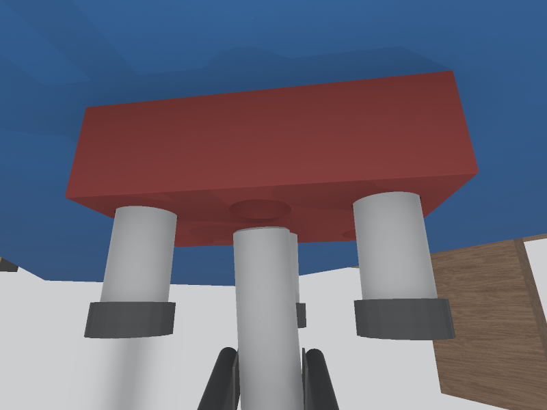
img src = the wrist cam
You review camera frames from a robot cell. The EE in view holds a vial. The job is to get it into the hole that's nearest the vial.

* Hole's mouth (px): (260, 209)
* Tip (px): (261, 230)
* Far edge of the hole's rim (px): (260, 218)
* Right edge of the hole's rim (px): (291, 210)
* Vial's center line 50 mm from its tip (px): (268, 345)
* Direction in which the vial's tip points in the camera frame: [-0.07, -0.98, 0.21]
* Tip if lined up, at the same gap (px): (260, 224)
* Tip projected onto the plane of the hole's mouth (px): (261, 216)

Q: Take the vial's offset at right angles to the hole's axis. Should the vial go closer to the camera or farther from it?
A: Closer

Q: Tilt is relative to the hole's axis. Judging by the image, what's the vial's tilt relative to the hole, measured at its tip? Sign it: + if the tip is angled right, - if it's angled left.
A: -4°

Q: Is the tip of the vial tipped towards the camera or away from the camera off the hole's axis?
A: Towards

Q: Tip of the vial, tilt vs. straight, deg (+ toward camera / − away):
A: 7°
